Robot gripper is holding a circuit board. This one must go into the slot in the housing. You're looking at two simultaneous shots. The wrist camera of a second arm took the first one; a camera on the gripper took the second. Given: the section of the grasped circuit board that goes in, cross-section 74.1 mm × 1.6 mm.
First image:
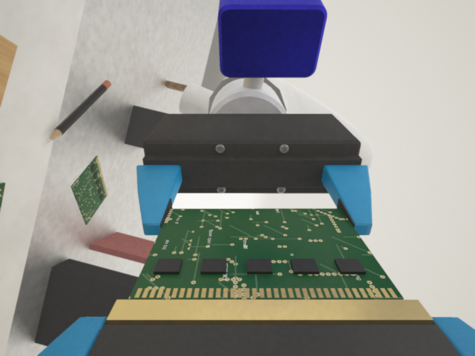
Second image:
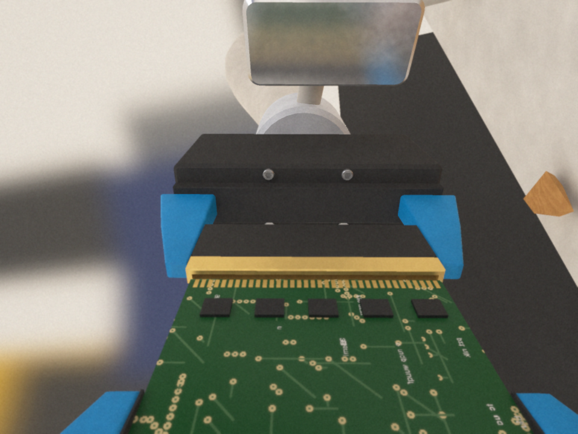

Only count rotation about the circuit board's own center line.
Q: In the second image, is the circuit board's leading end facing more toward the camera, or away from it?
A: Away
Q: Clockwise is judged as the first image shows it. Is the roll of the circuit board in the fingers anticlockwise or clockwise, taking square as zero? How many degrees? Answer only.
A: 0°
